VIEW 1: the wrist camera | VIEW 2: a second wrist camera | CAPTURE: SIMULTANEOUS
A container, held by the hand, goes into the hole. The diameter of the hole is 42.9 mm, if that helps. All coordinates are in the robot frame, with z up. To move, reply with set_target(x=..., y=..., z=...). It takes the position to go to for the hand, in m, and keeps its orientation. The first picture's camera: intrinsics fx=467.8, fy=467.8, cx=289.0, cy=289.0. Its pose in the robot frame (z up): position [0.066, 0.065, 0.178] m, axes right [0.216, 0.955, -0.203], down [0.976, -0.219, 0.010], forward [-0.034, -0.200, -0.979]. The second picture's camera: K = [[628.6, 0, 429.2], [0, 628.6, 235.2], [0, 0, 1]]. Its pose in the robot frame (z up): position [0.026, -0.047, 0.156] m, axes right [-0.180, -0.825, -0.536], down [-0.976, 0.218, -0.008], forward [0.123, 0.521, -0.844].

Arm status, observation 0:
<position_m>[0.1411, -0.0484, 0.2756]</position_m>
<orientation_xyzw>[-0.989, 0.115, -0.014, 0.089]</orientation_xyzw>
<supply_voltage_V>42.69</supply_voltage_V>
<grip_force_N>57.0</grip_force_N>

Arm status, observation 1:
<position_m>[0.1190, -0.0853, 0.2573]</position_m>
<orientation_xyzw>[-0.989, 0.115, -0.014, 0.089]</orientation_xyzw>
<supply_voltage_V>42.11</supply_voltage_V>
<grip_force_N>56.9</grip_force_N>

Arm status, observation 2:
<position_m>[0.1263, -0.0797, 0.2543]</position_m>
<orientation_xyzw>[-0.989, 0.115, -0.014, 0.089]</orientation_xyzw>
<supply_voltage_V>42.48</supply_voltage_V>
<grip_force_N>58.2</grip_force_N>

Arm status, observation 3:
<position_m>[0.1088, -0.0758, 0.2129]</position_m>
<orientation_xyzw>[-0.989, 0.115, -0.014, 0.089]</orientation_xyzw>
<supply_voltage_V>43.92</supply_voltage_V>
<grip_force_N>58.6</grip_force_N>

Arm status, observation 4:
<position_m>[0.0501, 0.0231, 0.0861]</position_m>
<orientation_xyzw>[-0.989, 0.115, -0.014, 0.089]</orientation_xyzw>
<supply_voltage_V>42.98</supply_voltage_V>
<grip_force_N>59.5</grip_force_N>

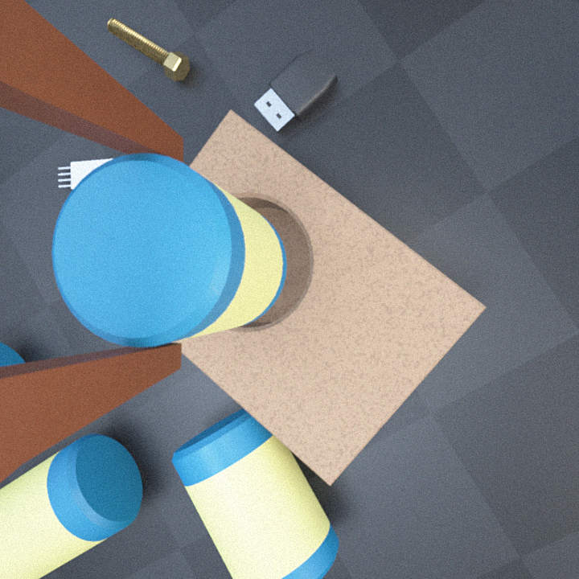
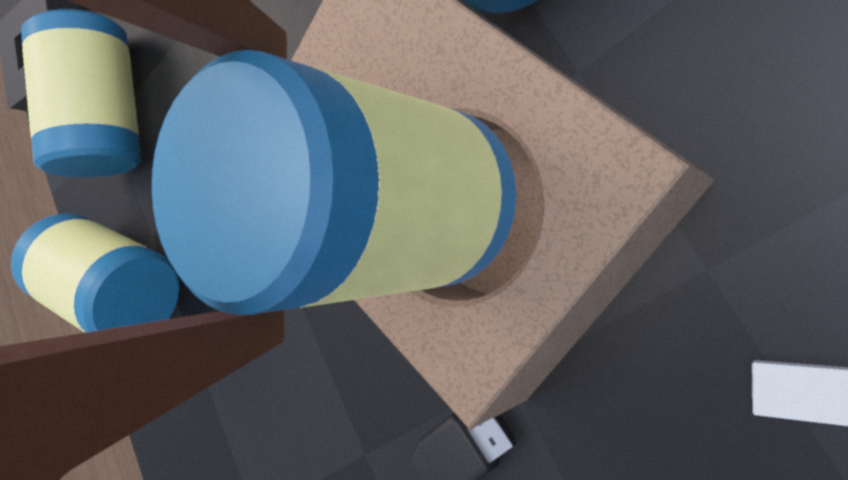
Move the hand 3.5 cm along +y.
set_target(x=0.0501, y=0.0581, z=0.0861)
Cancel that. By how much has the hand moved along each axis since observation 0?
[-0.0910, 0.0715, -0.1895]
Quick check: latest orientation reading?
[-0.989, 0.115, -0.014, 0.089]
